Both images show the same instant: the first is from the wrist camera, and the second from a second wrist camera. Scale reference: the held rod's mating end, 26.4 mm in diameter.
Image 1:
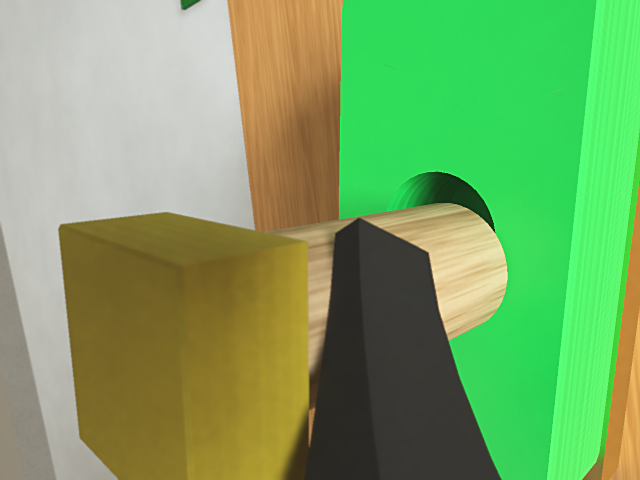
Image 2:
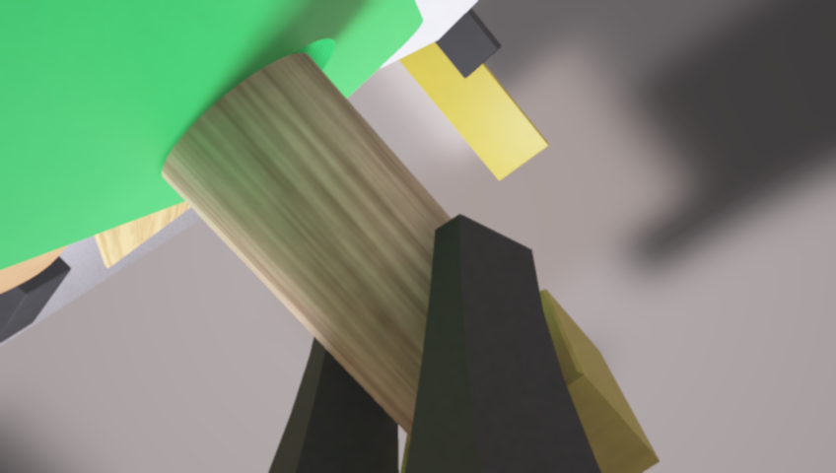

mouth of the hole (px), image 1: [434, 236]
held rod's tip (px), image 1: [445, 267]
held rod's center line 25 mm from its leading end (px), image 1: [365, 293]
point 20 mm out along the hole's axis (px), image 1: [373, 251]
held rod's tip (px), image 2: [239, 118]
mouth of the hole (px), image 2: [267, 101]
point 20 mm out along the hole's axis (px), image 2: [356, 201]
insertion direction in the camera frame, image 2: [-0.65, -0.74, -0.14]
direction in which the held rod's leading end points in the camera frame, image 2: [-0.66, -0.74, -0.13]
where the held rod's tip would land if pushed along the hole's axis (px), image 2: [238, 116]
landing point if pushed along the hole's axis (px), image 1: [446, 266]
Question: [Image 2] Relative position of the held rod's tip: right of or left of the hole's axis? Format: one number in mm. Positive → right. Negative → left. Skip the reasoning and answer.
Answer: -4.6
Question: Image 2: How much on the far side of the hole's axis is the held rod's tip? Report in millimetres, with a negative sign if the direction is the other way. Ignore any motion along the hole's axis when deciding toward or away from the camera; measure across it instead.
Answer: -4.7
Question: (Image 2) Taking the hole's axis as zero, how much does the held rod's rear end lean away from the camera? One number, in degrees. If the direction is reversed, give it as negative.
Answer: -0.5
